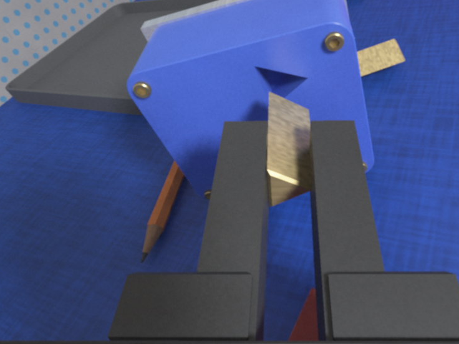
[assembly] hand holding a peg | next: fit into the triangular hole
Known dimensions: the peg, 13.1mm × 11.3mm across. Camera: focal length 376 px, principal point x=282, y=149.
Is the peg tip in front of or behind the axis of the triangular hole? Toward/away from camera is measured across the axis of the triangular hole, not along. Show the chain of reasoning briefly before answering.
Tip at x=282, y=108, triangular hole at x=277, y=85
Gap along the axis ≈ 6.2 mm
Pushed straight in, it lands at x=282, y=96
Its miss has a component of 10.9 px away from the viewer
Scale that way ≈ 2.74 px/mm
Offset = 10.9 / 2.74 = 4.0 mm
Answer: Behind

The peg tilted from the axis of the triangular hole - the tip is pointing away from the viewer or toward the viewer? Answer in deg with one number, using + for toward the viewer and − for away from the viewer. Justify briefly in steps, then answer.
If it were straight, the peg would be seen about 38° from end-on
It's seen about 36° from end-on
Its rear end leans 38 - 36 = 2° toward the viewer, so its tip points away from the viewer
Answer: -2

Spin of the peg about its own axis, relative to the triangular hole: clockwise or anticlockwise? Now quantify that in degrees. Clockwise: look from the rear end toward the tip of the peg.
Clockwise, 15°

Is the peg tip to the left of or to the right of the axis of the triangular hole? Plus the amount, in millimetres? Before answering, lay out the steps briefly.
Tip at x=282, y=108, triangular hole at x=277, y=85
Gap along the axis ≈ 6.2 mm
Pushed straight in, it lands at x=282, y=96
Its miss has a component of 5.2 px to the right
Scale that way ≈ 3.31 px/mm
Offset = 5.2 / 3.31 = 1.6 mm
Answer: Right, 1.6 mm

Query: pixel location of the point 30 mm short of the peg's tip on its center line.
x=284, y=184

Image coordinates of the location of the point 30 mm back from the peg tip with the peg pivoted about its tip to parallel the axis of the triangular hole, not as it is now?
x=282, y=186
